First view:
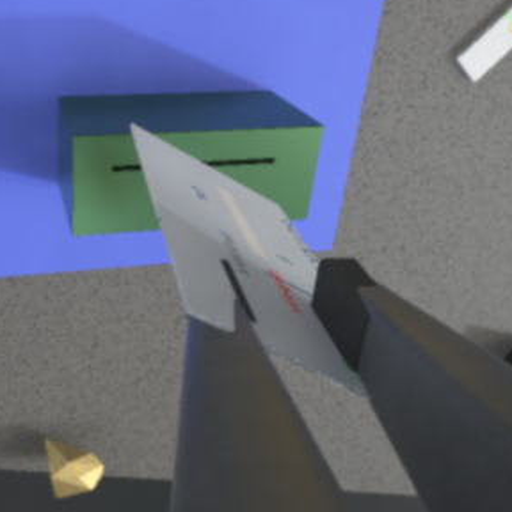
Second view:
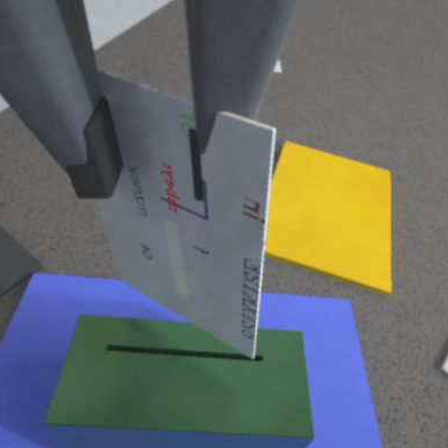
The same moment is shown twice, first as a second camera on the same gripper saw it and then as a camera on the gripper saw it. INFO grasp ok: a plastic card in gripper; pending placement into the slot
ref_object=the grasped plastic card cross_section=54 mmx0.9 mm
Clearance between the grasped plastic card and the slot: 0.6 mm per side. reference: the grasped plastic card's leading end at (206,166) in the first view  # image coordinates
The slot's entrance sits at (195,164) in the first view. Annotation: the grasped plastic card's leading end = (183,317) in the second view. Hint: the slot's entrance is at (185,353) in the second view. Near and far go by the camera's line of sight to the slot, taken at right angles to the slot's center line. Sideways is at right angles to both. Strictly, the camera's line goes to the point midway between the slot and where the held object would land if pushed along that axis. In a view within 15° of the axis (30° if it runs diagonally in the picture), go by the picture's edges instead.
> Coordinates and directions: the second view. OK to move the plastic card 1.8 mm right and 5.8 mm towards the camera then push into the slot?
No. Swing the plastic card's back end 7 deg right, pivoting on its tip. Twist it 30 deg counterclockwise, as seen from its back end. Then make that move, and guide it straight in.
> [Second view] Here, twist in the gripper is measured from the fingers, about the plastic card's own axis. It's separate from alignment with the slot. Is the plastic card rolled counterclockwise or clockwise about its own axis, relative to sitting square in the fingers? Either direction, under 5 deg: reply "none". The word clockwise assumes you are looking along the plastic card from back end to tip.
Clockwise
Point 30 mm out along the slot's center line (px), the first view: (230,207)
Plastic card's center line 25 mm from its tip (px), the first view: (227,205)
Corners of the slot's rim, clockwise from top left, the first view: (112,165), (274,157), (273,163), (112,171)
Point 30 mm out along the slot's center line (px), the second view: (190,310)
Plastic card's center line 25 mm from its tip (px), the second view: (176,274)
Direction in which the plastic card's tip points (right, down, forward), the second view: [-0.02, 0.74, 0.67]
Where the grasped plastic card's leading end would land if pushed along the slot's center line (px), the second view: (182,336)
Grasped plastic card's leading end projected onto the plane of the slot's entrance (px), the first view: (191,148)
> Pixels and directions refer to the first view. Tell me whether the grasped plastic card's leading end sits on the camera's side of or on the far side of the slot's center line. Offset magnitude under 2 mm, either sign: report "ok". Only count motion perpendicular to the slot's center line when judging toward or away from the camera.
Camera's side
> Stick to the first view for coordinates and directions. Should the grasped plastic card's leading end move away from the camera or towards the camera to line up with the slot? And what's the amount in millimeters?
5.7 mm away
